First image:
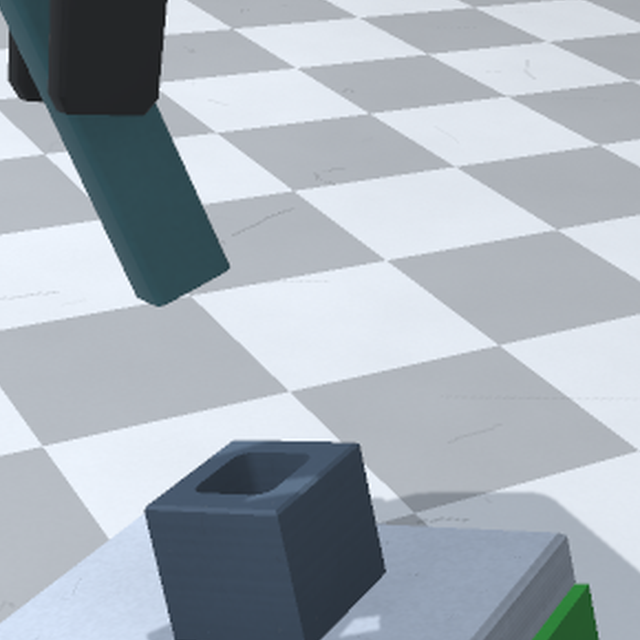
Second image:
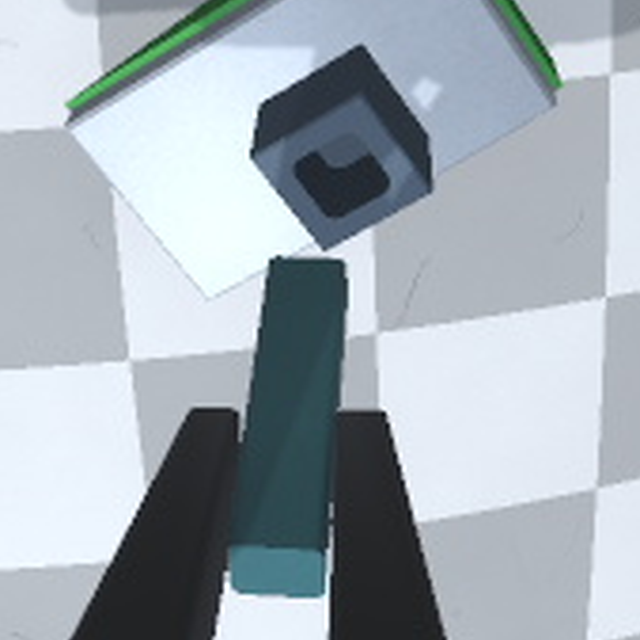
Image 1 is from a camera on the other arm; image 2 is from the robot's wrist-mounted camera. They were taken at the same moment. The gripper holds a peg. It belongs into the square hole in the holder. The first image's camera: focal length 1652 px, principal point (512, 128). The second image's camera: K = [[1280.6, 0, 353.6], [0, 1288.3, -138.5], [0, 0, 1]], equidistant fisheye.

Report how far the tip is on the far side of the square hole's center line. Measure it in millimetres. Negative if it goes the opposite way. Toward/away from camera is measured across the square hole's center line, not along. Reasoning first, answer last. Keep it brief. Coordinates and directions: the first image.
The first image: tip at (183, 282), square hole at (253, 472)
The second image: tip at (308, 284), square hole at (341, 176)
Let g be the gap along the axis, d the offset away from the first image's camera, and s the offset to the right in the first image
s ≈ -2.8 mm
In the first image it looks 21.3 mm out along the axis: 0.93 g + 0.37 d = 21.3
In the second image it looks -3.2 mm across the axis (right is positive): -0.97 d + 0.26 s = -3.2
Solving: g = 21.9 mm, d = 2.5 mm
Final answer: 2.5
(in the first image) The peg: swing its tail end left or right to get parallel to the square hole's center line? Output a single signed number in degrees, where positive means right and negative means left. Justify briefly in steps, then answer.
Tip at (183, 282)
10 mm back along its center line: (144, 199)
If it were straight, that would be at (163, 192)
The difference has a component of 19.4 px left
At about 9.72 px/mm, that's 19.4 / 9.72 = 2.0 mm
Its tail end leans asin(2.0 / 10) = 12° that way, so its tip points right
Final answer: 12
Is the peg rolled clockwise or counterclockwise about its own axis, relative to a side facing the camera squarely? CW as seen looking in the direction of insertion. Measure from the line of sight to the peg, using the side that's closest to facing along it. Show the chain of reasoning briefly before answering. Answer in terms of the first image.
Across its tip, its midline runs from (146, 302) to (219, 262)
Square to the camera, that would run from (144, 300) to (221, 264)
So it's rolled about 14° counterclockwise
Final answer: counterclockwise
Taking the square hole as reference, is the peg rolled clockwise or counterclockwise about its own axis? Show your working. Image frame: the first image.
Across its tip, its midline runs from (146, 302) to (219, 262)
Matched to the square hole, that would run from (160, 302) to (205, 262)
So it's rolled about 34° clockwise
Final answer: clockwise
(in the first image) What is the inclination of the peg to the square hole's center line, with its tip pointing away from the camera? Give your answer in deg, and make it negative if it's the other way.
1
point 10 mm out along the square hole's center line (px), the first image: (234, 386)
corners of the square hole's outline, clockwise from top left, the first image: (188, 492), (240, 451), (316, 453), (266, 495)
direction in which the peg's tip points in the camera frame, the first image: [0.35, 0.90, 0.27]
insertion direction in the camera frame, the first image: [0.17, 0.96, 0.21]
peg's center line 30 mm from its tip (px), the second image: (284, 500)
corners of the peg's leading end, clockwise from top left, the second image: (267, 255), (347, 258), (348, 312), (271, 309)
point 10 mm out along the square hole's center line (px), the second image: (339, 217)
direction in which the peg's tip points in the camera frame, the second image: [0.05, -0.45, 0.89]
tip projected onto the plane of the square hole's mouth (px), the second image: (316, 189)
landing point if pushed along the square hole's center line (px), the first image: (225, 471)
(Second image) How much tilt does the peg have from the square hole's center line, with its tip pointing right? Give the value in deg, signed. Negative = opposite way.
1
